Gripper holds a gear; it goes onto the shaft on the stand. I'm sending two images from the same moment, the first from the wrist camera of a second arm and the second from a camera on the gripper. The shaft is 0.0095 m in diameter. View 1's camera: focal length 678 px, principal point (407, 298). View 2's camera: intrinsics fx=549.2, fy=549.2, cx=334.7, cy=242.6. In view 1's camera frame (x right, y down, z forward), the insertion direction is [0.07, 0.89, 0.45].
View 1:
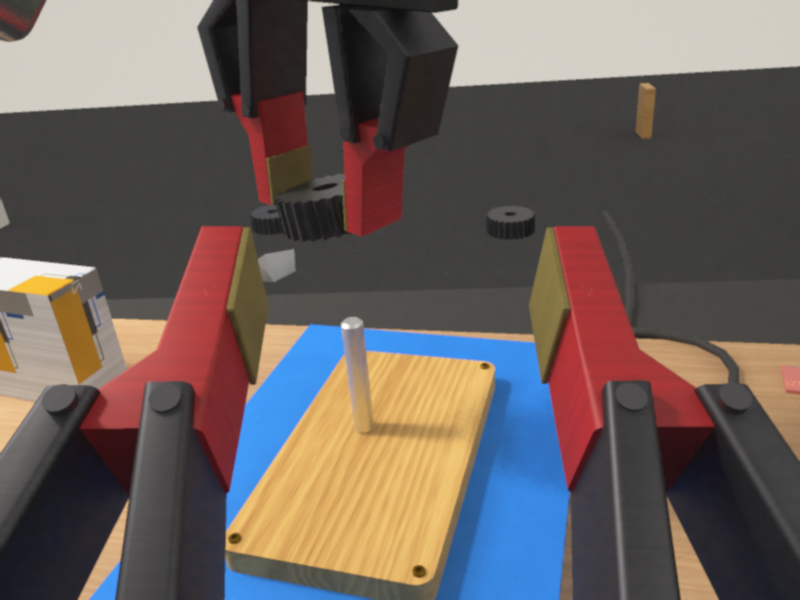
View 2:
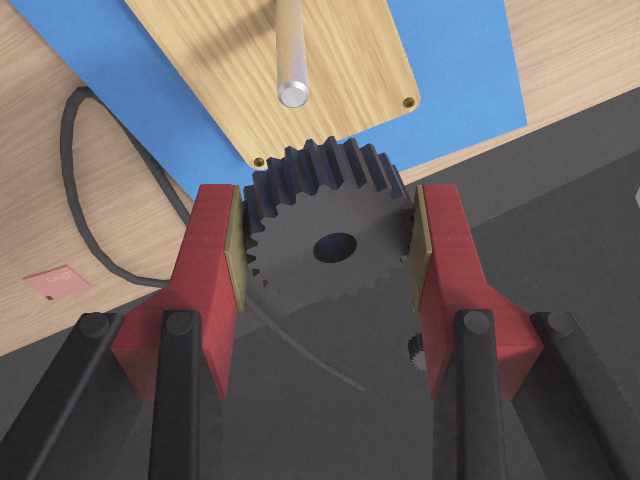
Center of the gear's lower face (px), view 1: (334, 223)
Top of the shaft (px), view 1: (351, 320)
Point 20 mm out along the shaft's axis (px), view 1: (346, 278)
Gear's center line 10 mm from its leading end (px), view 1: (328, 200)
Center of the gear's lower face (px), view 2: (321, 203)
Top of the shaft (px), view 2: (293, 97)
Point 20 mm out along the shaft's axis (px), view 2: (295, 140)
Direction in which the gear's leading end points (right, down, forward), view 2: [-0.21, -0.73, 0.65]
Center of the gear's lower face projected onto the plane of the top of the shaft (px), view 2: (312, 102)
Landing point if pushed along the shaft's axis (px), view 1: (345, 315)

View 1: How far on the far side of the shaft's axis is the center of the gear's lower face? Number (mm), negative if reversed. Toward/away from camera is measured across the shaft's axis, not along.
6

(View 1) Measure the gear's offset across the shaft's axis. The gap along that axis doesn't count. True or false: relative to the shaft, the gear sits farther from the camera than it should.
True

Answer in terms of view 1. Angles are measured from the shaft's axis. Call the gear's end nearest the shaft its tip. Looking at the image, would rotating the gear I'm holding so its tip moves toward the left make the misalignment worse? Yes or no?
No

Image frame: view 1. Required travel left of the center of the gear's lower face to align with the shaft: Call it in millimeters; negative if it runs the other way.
-2

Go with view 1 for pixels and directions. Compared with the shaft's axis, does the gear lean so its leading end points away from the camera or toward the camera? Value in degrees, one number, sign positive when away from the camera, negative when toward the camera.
-5

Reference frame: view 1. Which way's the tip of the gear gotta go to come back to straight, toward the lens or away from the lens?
Away

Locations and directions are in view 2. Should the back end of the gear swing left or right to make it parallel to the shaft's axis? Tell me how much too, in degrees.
8° left

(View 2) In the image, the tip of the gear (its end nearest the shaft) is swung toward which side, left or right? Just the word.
left
